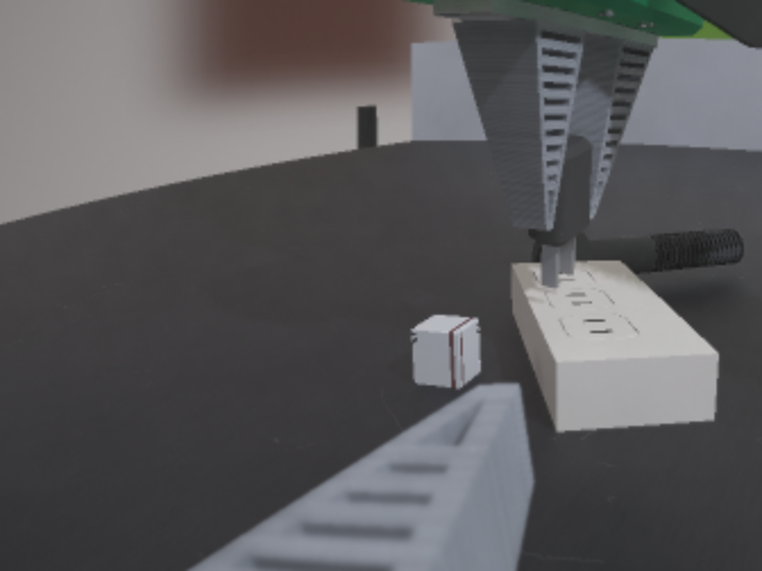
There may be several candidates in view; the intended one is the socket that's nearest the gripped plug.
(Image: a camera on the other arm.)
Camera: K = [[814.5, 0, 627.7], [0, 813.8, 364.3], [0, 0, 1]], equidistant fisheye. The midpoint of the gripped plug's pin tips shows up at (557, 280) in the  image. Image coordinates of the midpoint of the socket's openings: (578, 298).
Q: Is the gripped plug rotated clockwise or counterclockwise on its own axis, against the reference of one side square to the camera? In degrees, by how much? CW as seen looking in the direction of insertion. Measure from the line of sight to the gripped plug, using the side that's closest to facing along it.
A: Unclear from this view: probably between 35.0° clockwise and 7.0° clockwise. A closer look or another angle would help.
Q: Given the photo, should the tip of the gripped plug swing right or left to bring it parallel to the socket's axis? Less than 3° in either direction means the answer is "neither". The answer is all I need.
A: neither
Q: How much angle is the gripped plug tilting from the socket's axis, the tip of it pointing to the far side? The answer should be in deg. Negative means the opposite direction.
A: 12.6
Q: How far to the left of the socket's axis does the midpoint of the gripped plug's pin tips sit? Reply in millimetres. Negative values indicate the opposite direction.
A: 7.8
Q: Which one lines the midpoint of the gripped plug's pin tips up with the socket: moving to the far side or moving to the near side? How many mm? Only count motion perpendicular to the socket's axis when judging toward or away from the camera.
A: Hard to tell from this view: probably between 3.0 mm to the near side and 12.0 mm to the far side. A closer look or another angle would help.
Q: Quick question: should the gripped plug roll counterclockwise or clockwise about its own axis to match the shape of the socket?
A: Counterclockwise
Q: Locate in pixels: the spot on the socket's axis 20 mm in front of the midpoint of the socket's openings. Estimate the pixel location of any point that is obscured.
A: (579, 246)
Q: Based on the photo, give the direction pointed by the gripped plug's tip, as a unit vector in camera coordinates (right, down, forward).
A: [-0.06, 0.85, 0.53]
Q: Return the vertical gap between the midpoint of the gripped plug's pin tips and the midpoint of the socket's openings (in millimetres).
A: 8.1 mm
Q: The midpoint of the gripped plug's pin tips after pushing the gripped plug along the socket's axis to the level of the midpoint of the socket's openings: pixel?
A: (557, 301)
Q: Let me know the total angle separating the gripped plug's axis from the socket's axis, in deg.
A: 12.7°
